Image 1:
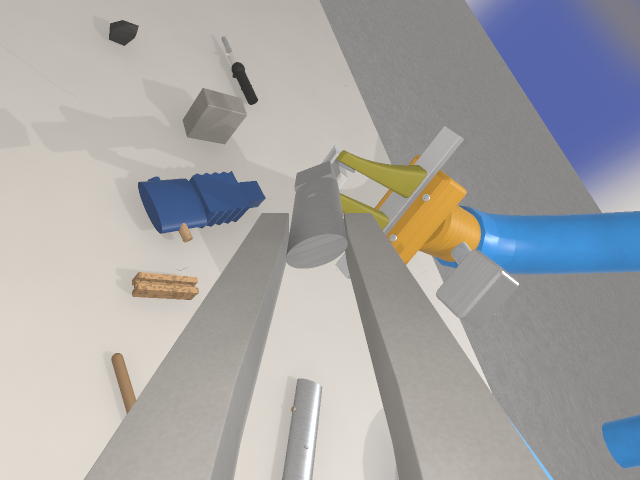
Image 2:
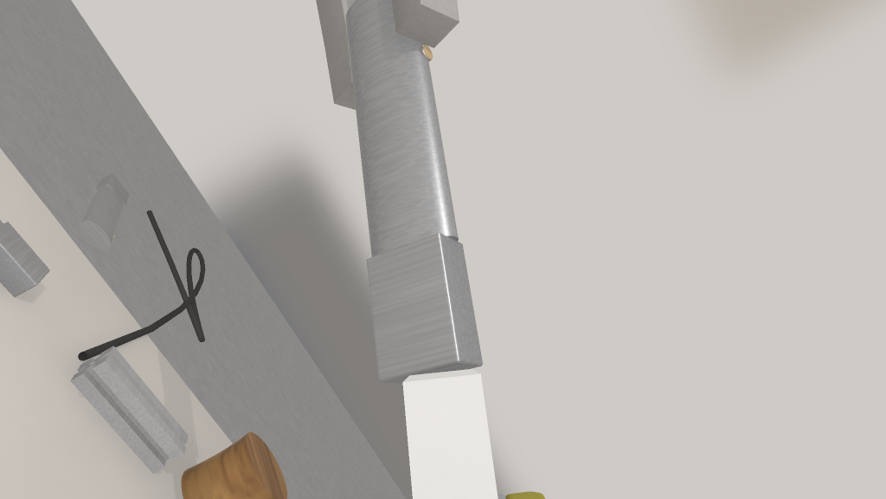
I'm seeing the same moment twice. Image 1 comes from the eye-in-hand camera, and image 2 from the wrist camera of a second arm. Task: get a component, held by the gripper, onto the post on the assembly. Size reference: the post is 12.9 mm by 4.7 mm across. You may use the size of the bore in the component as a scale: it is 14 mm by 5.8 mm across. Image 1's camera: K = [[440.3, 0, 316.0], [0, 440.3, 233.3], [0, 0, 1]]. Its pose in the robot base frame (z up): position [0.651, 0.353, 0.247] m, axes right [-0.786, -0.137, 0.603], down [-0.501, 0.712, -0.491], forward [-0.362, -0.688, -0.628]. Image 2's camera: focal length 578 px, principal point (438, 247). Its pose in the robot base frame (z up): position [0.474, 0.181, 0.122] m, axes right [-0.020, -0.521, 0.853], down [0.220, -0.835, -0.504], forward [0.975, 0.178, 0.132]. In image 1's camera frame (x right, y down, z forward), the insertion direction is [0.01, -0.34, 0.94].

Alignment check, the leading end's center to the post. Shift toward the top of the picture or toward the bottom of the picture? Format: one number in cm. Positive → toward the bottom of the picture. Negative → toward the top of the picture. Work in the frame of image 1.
0.59
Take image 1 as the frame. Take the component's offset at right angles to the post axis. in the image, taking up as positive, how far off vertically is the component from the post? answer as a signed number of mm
+5.9 mm
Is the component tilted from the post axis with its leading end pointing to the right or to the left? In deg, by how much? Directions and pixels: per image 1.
0.3° left
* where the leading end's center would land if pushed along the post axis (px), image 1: (316, 174)
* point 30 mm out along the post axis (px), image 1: (339, 202)
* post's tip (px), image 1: (336, 186)
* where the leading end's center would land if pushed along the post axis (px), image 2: (432, 385)
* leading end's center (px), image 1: (316, 175)
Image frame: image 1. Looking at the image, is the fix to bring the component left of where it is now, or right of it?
The fix is to bring it right.
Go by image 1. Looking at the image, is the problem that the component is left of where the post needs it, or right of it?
It's left of it.
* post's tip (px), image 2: (440, 373)
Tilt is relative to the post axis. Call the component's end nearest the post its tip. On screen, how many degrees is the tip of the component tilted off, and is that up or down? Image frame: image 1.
2.5°, up
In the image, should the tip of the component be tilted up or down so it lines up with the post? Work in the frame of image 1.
down
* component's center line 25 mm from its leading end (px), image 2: (414, 251)
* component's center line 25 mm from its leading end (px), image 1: (316, 190)
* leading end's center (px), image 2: (431, 373)
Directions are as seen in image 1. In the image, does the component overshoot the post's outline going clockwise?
Yes.
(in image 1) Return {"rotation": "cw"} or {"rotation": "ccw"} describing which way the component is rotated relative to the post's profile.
{"rotation": "cw"}
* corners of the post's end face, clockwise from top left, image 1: (341, 176), (344, 179), (332, 195), (328, 193)
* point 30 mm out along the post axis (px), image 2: (422, 214)
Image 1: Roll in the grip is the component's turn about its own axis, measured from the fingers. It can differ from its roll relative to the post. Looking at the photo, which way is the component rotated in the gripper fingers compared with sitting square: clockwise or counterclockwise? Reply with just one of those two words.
counterclockwise
